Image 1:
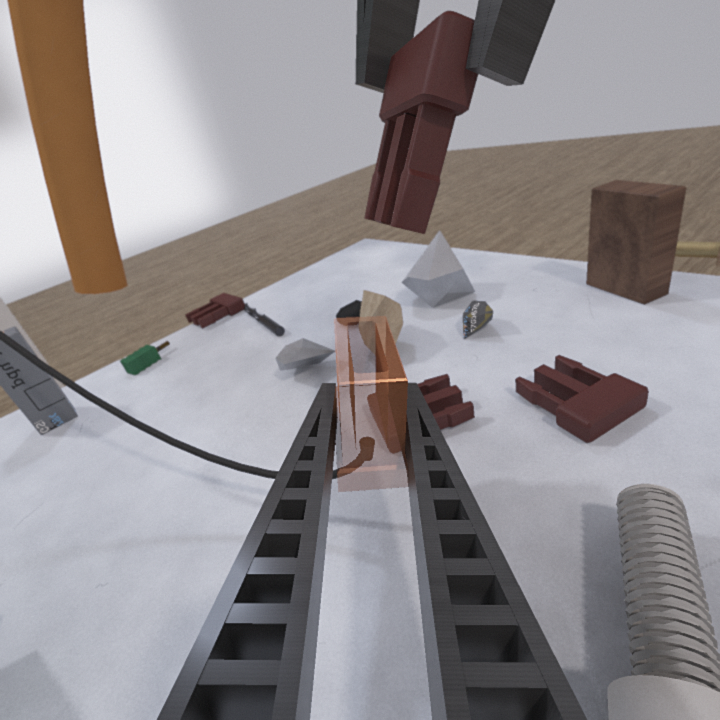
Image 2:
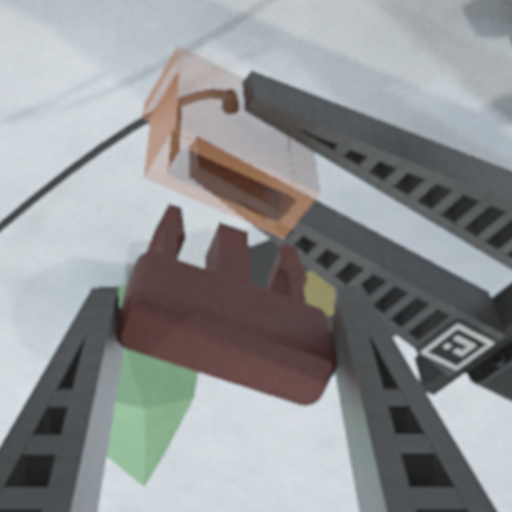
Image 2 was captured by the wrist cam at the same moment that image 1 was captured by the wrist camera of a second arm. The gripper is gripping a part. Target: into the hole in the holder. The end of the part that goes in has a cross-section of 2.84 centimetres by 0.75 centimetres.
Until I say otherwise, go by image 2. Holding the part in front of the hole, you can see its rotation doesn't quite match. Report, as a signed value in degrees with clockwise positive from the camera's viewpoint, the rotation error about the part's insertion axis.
-9 degrees

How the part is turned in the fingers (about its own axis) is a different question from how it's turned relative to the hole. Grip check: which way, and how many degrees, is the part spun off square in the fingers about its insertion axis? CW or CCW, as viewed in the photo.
CW 21°

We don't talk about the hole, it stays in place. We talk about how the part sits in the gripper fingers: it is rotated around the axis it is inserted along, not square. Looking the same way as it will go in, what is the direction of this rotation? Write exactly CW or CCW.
CW

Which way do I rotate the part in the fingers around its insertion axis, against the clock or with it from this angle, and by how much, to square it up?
Against the clock, 21°

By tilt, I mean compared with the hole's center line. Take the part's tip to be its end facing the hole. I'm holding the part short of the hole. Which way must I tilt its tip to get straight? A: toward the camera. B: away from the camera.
A

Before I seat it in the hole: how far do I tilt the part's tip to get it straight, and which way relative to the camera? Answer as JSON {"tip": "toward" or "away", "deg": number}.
{"tip": "toward", "deg": 17}

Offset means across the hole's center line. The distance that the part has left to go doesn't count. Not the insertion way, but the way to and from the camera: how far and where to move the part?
9 mm farther from the camera

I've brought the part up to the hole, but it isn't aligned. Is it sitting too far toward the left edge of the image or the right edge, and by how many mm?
The left edge, 1 mm

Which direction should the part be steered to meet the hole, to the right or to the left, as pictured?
It should be steered to the right.

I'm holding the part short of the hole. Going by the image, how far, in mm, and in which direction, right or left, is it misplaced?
1 mm, left
